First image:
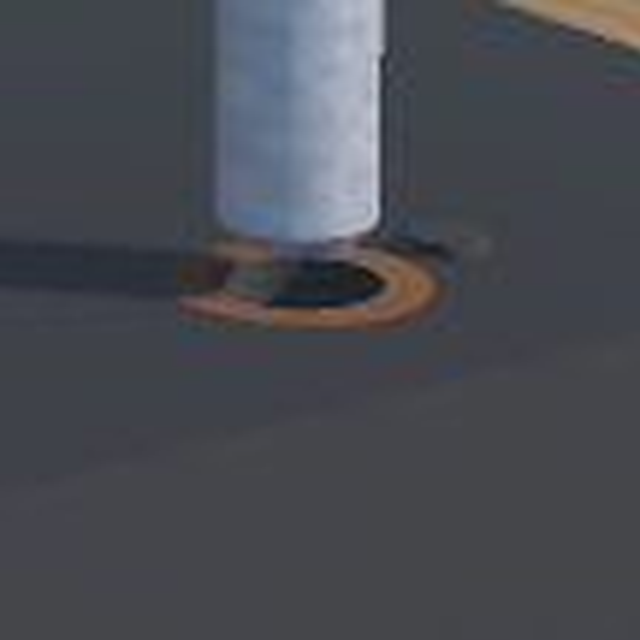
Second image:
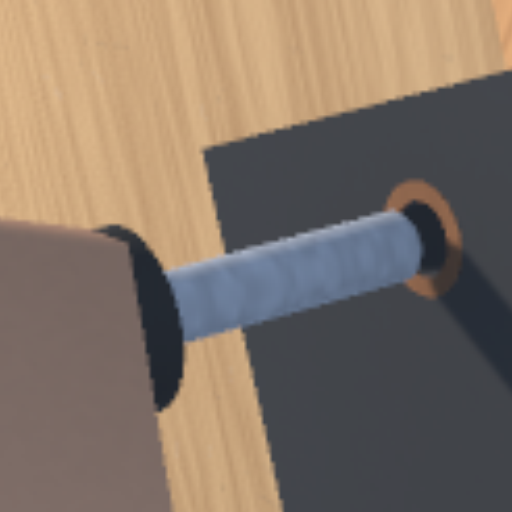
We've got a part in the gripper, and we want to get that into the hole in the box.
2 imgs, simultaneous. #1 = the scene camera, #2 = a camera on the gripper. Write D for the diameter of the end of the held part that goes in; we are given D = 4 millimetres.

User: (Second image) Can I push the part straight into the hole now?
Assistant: Yes. It's lined up and straight, so push it straight in.
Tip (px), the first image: (296, 239)
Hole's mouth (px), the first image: (296, 284)
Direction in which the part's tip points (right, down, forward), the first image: [-0.04, 0.91, 0.40]
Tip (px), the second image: (405, 243)
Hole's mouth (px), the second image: (422, 239)
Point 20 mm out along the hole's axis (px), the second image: (116, 321)
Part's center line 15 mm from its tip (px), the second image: (179, 306)
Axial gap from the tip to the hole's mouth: 1 mm
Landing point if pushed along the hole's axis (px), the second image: (422, 239)
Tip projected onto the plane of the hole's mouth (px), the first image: (296, 284)
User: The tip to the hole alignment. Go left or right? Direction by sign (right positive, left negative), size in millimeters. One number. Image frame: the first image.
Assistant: 0
